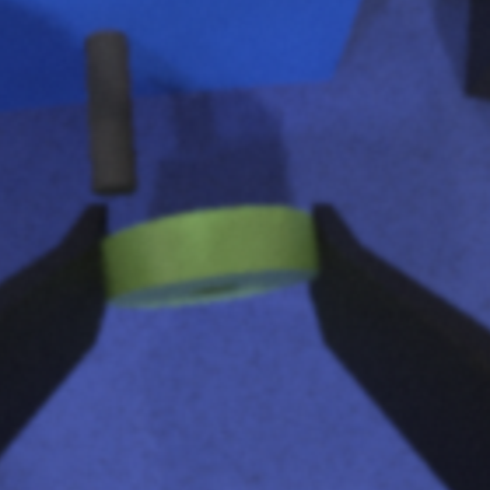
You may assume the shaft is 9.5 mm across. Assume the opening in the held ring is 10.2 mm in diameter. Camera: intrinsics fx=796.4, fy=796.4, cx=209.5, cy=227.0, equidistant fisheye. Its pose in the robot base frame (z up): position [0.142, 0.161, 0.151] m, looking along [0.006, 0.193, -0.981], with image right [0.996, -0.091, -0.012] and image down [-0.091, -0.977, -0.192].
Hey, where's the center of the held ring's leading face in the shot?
[205, 233]
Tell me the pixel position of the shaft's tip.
[115, 191]
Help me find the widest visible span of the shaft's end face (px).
46
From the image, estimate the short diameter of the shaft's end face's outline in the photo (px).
11
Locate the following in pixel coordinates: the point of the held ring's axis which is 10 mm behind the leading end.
[212, 282]
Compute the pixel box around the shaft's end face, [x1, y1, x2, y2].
[92, 185, 138, 197]
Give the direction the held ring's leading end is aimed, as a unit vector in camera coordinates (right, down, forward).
[-0.14, -0.97, 0.19]
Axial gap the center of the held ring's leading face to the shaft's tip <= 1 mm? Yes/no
No
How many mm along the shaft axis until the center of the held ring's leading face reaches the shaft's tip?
10.0 mm
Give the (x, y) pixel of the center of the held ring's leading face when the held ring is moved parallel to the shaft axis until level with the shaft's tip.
[201, 185]
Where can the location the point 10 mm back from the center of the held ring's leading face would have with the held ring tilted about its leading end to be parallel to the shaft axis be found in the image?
[210, 282]
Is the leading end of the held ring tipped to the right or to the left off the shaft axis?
Left
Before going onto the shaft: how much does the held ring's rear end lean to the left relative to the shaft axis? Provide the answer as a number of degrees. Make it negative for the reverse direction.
-3
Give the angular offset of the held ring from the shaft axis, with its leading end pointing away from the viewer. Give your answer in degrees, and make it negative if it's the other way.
0
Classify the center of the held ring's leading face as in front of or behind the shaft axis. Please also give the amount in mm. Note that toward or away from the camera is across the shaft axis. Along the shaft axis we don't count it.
Unclear from this view: somewhere between 8.0 mm in front and 4.0 mm behind. I'd look again from closer, or from another side.
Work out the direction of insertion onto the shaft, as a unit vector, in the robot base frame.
[0.00, 1.00, 0.00]
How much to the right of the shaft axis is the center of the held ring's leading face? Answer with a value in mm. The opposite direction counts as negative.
17.7
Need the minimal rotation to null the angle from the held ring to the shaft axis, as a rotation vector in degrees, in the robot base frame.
[0, 0, -3]
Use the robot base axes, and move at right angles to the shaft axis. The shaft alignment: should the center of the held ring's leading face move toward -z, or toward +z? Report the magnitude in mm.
Unclear from this view: somewhere between 6.0 mm -z and 6.0 mm +z. I'd look again from closer, or from another side.
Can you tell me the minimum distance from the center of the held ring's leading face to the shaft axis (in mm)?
17.7
